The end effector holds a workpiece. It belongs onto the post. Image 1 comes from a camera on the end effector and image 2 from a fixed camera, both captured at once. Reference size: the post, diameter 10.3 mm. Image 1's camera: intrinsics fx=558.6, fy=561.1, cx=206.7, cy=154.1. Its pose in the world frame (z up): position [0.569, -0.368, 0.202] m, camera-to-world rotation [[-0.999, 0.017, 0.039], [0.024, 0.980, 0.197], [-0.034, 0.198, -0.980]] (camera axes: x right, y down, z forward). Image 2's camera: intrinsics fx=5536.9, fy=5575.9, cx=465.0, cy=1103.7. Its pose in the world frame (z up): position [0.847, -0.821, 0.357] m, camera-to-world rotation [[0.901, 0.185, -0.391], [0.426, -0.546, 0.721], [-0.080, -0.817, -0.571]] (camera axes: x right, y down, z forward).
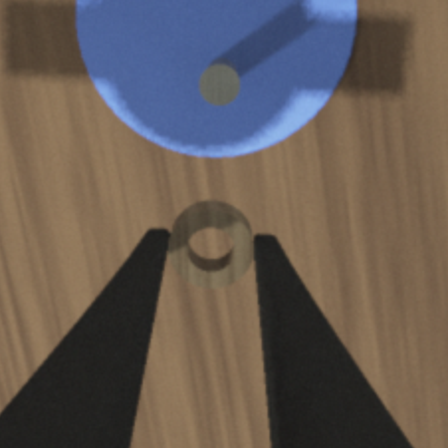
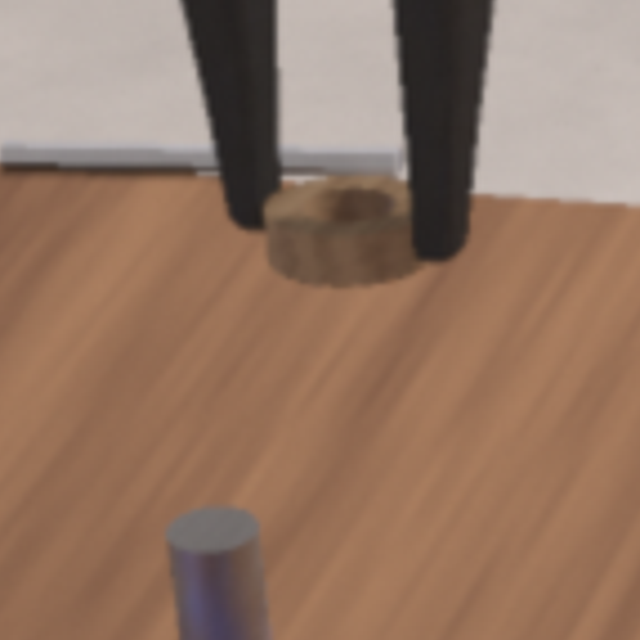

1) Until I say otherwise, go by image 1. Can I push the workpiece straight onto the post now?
Not yet. Tilt the workpiece's tail end 6 degrees up in the image, pivoting on its leading end. Shift the workpiece 1.5 mm right and 33.9 mm up in the image. Then slide it straight on.

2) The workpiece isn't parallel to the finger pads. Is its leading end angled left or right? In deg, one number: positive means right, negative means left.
0
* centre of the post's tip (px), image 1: (219, 85)
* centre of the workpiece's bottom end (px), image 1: (211, 238)
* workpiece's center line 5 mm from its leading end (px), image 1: (211, 247)
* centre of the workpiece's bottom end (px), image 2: (351, 256)
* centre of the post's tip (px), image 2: (212, 529)
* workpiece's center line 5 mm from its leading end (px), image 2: (349, 214)
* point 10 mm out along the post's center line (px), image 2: (202, 448)
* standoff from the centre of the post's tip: 17.0 mm
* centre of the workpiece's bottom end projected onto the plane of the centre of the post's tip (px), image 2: (365, 392)
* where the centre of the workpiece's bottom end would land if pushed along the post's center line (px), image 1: (213, 215)

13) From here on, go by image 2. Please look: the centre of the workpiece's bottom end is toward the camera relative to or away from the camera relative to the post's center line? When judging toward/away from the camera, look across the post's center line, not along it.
away
